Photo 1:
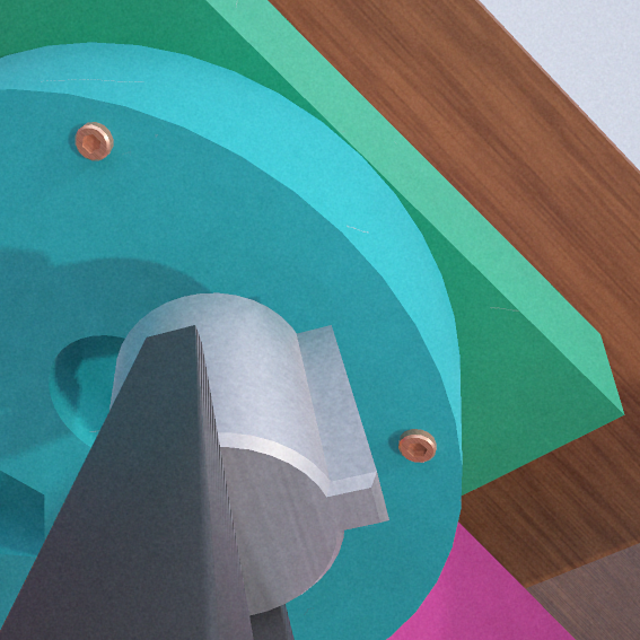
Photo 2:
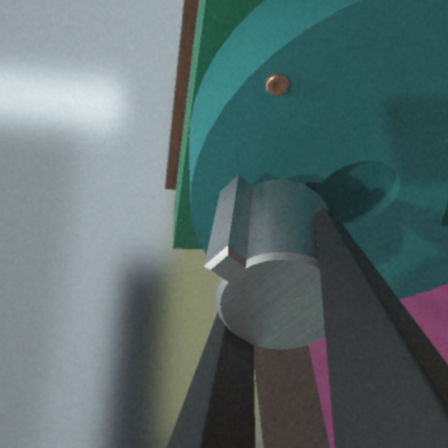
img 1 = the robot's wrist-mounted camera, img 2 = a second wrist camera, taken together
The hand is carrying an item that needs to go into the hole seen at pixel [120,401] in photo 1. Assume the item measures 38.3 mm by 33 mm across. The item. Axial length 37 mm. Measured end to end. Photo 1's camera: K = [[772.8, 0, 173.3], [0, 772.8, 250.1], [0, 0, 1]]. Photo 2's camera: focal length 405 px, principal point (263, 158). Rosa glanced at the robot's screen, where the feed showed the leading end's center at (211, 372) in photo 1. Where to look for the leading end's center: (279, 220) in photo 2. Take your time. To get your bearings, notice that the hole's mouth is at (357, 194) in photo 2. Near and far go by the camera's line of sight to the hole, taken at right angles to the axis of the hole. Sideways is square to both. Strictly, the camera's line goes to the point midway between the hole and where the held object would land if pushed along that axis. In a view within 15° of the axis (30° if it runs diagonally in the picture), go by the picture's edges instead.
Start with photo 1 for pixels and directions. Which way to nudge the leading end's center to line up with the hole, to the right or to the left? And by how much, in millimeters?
Left, 13 mm
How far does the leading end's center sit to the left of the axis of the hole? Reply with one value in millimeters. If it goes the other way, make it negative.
-13
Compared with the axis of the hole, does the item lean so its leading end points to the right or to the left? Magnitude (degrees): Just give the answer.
Left, 14°
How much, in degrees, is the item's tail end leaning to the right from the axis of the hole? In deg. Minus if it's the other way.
14
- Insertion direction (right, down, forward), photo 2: [-0.15, -0.64, 0.76]
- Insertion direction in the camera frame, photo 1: [0.30, -0.46, 0.84]
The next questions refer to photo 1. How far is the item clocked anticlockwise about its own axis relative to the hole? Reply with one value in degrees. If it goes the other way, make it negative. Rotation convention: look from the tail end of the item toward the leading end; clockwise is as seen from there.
-32
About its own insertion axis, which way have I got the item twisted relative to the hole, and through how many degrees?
Clockwise, through 32 degrees.
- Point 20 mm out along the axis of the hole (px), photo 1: (83, 465)
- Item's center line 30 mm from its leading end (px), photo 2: (281, 287)
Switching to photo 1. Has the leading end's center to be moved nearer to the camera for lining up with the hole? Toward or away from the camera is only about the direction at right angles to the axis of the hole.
No
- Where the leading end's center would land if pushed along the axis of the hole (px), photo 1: (234, 320)
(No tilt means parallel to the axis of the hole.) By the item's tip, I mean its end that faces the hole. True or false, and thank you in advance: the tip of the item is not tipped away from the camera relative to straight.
False
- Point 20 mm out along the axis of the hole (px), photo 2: (375, 234)
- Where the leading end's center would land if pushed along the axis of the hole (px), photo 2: (270, 186)
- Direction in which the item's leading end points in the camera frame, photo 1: [0.02, -0.45, 0.89]
